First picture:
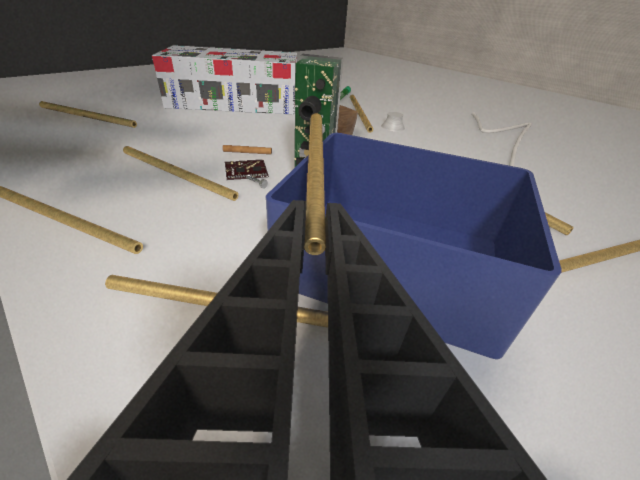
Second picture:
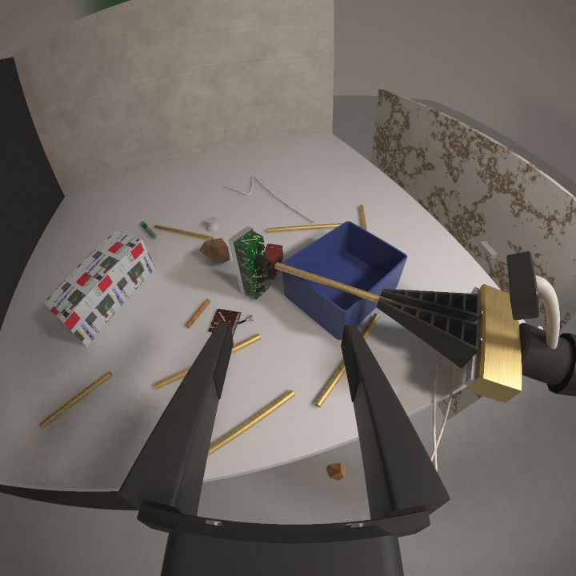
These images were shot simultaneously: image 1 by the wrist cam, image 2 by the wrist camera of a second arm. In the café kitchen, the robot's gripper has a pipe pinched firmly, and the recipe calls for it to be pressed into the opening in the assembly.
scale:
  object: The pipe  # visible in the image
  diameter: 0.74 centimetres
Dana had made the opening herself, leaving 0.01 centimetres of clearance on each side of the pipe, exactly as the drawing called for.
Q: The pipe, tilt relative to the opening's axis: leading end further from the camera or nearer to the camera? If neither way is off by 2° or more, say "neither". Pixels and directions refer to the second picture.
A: nearer
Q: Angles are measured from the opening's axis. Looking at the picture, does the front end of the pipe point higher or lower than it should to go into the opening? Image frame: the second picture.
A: lower
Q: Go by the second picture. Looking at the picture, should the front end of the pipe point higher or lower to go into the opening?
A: higher
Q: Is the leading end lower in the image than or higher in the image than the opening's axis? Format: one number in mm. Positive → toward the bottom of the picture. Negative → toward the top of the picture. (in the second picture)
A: -5
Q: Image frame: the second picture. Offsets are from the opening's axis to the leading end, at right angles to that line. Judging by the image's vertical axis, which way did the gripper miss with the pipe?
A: Up
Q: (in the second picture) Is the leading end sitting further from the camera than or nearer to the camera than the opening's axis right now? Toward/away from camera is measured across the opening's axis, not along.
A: further
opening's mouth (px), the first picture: [307, 111]
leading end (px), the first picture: [316, 119]
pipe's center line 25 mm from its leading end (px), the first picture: [316, 133]
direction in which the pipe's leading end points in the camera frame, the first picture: [-0.01, -0.62, 0.79]
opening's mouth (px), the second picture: [268, 265]
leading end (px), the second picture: [276, 265]
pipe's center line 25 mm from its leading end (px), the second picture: [297, 272]
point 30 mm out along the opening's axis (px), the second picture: [289, 278]
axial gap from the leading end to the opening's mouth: 5 mm
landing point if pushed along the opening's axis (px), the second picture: [273, 263]
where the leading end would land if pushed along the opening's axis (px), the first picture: [317, 117]
